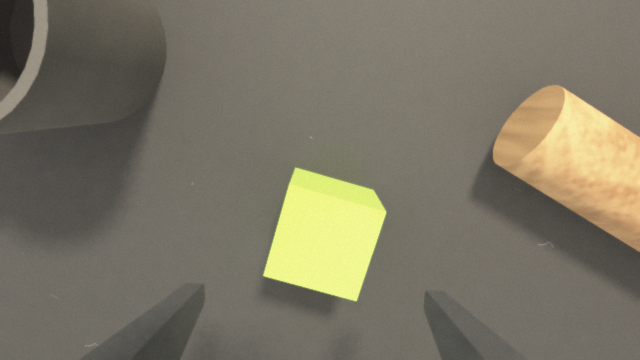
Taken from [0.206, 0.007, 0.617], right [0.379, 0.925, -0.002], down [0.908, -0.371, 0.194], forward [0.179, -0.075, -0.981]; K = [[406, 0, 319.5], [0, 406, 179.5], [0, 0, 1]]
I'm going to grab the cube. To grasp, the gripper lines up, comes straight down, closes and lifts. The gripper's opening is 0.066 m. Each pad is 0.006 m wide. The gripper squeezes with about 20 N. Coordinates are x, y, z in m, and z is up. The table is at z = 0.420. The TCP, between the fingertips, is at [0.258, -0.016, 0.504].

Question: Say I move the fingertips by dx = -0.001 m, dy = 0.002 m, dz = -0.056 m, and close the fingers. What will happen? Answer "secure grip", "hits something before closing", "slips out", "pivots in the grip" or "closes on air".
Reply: secure grip

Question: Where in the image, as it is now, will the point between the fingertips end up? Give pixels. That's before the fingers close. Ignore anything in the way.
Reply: [319, 231]

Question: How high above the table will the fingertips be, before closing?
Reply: 0.028 m
